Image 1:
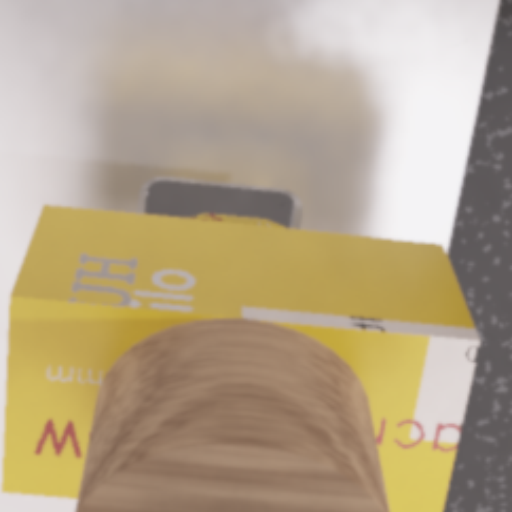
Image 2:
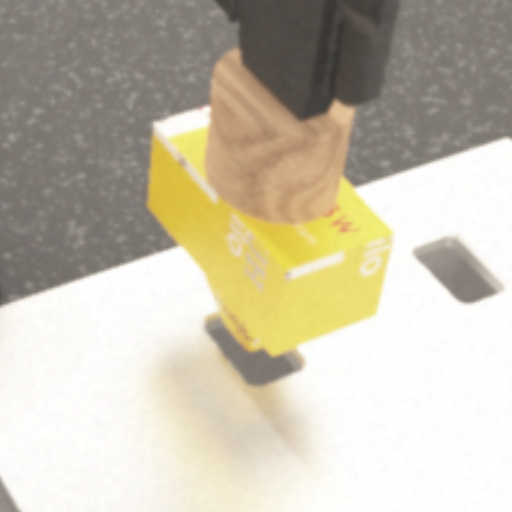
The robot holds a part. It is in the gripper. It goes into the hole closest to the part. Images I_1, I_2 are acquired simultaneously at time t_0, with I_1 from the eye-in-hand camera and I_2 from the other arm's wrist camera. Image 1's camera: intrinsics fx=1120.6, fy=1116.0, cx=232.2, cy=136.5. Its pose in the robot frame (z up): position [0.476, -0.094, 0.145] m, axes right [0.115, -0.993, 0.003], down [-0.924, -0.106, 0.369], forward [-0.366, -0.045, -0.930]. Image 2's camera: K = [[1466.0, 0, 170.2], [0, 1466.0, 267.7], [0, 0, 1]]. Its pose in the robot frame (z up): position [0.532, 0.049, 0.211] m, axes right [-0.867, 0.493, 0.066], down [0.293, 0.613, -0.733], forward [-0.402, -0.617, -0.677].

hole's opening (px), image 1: [217, 231]
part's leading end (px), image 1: [233, 236]
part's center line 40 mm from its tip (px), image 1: [233, 440]
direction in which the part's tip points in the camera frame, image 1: [0.00, -0.37, 0.93]
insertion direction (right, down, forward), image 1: [0.00, -0.37, 0.93]
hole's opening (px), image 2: [253, 342]
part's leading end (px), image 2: [248, 332]
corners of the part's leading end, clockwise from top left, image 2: [222, 321], [248, 311], [274, 343], [248, 352]
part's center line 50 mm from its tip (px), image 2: [280, 111]
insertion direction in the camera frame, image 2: [-0.07, 0.73, 0.68]
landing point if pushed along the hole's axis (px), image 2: [247, 335]
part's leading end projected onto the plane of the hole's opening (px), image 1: [233, 233]

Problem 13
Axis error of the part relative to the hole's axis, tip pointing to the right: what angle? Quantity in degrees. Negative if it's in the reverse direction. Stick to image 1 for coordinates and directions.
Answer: 0

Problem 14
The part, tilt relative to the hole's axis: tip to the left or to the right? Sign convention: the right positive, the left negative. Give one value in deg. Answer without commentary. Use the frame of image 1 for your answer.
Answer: 0

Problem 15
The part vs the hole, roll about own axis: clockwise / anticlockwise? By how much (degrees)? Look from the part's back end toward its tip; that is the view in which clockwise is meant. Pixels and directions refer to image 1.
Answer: 0°

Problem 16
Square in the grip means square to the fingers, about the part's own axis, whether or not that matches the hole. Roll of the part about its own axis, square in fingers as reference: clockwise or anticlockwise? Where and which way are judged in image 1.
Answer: clockwise

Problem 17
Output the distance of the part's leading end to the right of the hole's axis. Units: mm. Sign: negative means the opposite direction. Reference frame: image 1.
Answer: 1.9

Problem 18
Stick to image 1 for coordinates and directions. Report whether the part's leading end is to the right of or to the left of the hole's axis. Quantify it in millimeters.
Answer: right, 1.9 mm

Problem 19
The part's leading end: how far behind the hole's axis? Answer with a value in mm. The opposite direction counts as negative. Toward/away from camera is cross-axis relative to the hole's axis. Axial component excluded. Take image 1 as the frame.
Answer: 0.2

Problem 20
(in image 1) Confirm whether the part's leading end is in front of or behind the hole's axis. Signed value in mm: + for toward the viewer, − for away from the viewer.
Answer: -0.2
